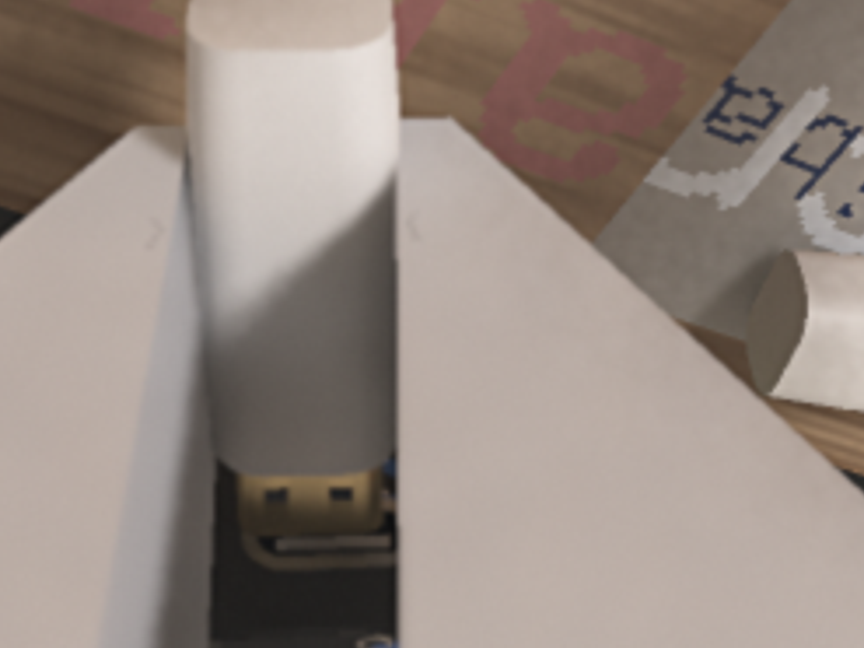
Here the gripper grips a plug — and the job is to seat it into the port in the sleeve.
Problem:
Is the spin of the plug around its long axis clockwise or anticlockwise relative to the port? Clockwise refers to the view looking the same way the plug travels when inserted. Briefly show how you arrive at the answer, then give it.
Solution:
Across its tip, its midline runs from [240, 524] to [382, 521]
Matched to the port, that would run from [240, 527] to [382, 517]
So it's rolled about 4° clockwise
Final answer: Clockwise
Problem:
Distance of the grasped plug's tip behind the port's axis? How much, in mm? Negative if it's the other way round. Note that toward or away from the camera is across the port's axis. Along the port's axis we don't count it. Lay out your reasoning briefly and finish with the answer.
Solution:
Tip at [311, 522], port at [334, 533]
Gap along the axis ≈ 0.5 mm
Pushed straight in, it lands at [311, 528]
Its miss has a component of 4.1 px away from the viewer
Scale that way ≈ 14.04 px/mm
Offset = 4.1 / 14.04 = 0.3 mm
Final answer: 0.3
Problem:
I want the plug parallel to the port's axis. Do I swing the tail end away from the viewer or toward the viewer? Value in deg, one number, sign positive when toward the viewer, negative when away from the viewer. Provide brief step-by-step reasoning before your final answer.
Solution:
If it were straight, the plug would be seen about 37° from end-on
It's seen about 47° from end-on
Its tail end leans 47 - 37 = 10° away from the viewer, so its tip points toward the viewer
Final answer: 10
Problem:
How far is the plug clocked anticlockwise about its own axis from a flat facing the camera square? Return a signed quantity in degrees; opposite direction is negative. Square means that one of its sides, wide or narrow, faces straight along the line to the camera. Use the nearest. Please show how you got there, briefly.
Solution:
Across its tip, its midline runs from [240, 524] to [382, 521]
Square to the camera, that would run from [240, 527] to [382, 518]
So it's rolled about 3° clockwise
Final answer: -3
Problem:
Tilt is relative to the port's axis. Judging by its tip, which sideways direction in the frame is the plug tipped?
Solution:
Right
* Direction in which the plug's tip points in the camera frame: [-0.02, 0.85, 0.52]
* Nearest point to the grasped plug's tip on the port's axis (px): [334, 527]
